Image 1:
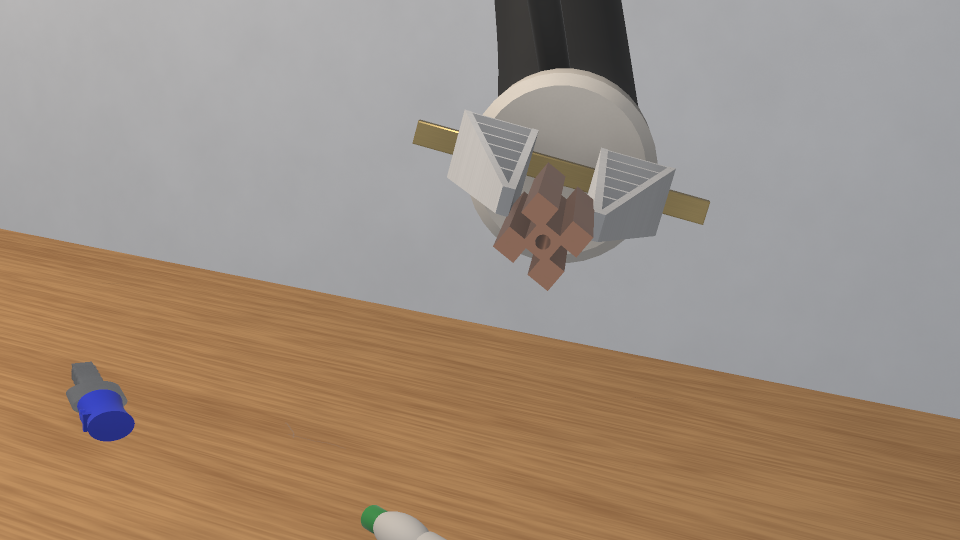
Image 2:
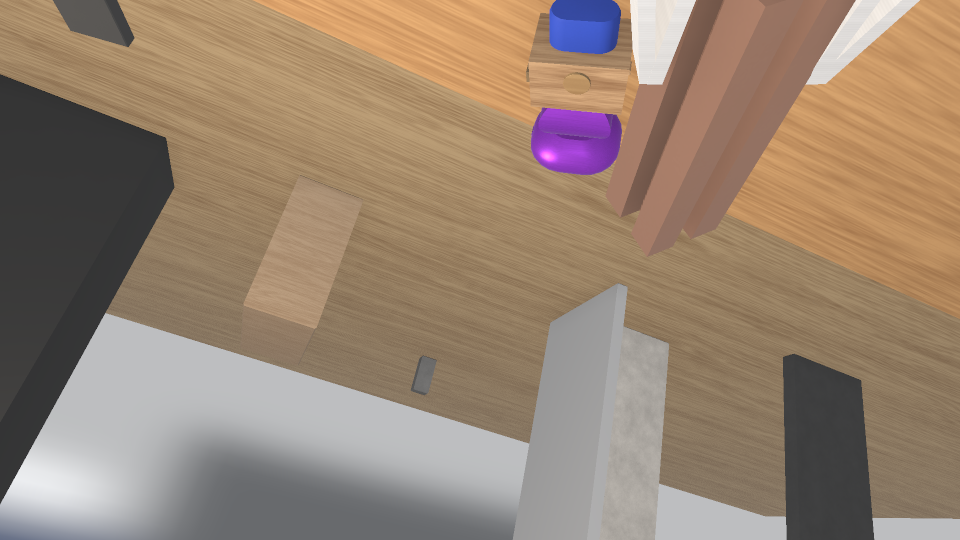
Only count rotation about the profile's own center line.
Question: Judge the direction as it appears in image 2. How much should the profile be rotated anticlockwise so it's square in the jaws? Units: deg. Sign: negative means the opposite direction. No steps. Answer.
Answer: -24
